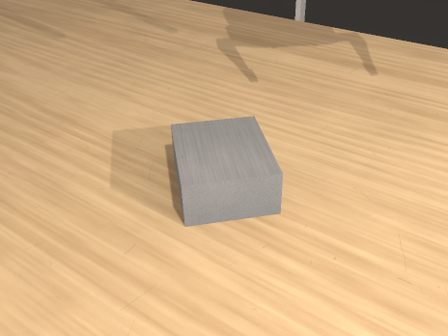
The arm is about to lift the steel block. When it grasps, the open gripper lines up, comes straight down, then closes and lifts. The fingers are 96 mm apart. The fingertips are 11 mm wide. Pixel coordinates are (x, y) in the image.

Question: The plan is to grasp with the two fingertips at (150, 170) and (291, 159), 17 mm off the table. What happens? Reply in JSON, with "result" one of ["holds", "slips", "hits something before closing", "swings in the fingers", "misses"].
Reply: {"result": "holds"}
